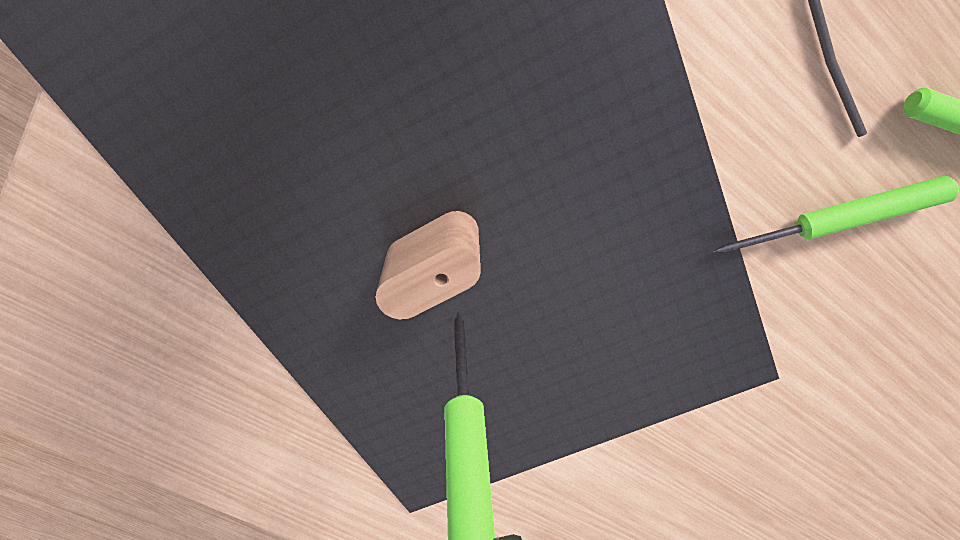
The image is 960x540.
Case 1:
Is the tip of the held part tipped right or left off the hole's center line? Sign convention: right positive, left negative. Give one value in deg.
-3

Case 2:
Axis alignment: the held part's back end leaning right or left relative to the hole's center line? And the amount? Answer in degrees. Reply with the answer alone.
right, 3°

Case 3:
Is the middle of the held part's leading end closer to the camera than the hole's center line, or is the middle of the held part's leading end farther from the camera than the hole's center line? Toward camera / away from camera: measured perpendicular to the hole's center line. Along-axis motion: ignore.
closer

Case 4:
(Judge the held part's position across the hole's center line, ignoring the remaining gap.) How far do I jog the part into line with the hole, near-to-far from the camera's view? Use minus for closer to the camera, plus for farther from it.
+2.7 mm

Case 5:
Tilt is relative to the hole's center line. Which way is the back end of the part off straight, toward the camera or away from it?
Away from the camera, by 12°.

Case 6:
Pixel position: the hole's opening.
[441, 280]

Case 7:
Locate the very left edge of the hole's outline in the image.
[434, 279]

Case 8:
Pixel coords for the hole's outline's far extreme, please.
[441, 285]

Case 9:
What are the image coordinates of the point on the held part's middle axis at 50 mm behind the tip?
[465, 434]

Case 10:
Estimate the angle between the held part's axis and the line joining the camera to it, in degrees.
45°

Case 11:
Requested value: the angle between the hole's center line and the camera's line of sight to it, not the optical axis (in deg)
30°

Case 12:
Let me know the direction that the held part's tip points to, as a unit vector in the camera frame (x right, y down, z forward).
[-0.07, -0.65, 0.76]

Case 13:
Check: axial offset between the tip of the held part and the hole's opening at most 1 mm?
no

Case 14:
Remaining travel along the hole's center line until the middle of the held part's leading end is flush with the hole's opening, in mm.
27.1 mm

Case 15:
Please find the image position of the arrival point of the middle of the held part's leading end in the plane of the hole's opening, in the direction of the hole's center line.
[459, 274]

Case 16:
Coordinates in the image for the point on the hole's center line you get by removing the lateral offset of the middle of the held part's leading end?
[438, 317]
